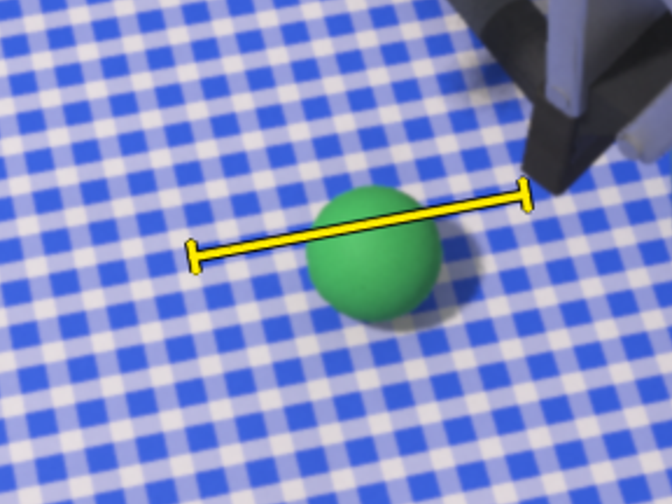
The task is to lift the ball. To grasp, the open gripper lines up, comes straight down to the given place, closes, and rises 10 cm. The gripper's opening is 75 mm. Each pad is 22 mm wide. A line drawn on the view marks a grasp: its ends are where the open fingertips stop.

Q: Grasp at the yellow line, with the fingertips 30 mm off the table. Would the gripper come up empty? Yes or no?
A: Yes
